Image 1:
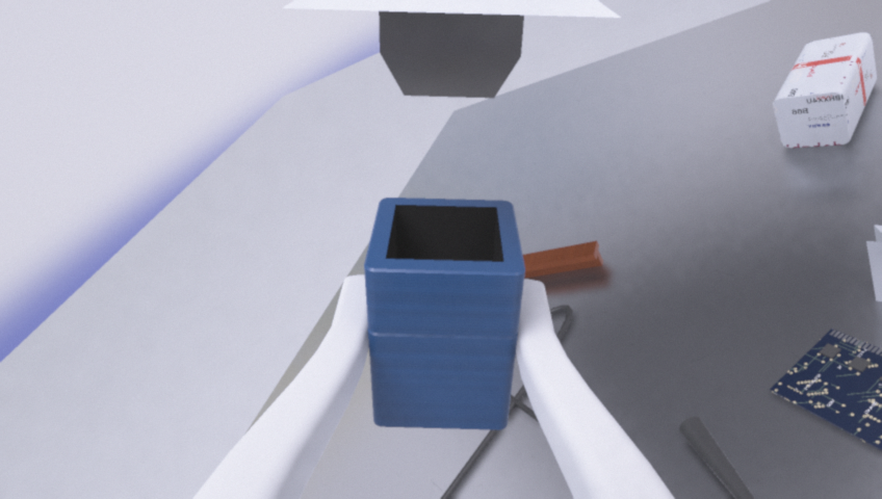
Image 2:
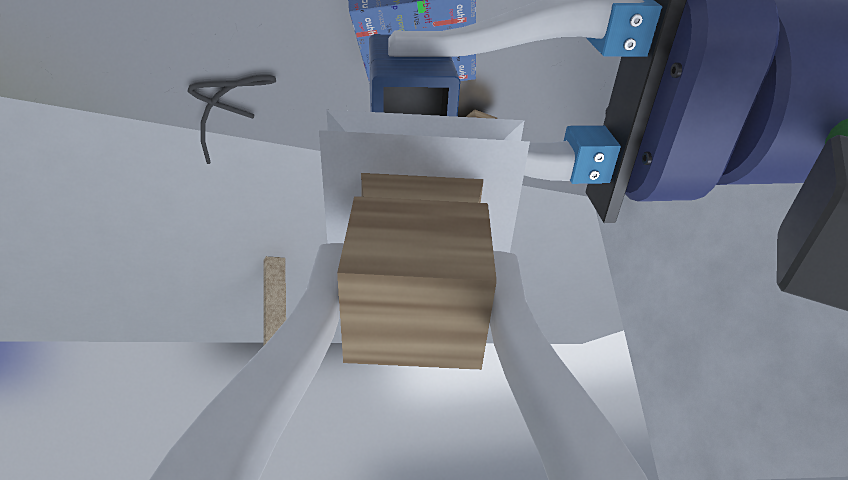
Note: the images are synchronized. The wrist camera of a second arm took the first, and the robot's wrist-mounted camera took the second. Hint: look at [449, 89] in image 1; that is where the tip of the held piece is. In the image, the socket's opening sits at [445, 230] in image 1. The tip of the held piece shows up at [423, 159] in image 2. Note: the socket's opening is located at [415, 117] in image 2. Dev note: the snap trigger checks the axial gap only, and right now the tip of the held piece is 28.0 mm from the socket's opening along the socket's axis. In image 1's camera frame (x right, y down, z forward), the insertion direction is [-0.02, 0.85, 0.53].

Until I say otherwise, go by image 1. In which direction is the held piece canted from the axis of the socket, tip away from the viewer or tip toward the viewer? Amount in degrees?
7° toward

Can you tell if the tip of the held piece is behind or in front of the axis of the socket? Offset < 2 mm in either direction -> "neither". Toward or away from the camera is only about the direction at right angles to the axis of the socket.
neither
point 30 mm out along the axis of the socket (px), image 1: [449, 77]
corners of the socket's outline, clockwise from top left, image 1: [395, 204], [496, 207], [504, 262], [385, 258]
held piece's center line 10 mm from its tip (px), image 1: [451, 27]
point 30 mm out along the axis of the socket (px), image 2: [424, 162]
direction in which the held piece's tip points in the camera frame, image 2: [0.02, -0.62, 0.78]
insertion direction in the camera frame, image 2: [-0.10, -0.62, 0.77]
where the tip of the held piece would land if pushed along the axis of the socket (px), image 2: [415, 117]
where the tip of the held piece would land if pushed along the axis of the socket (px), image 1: [445, 231]
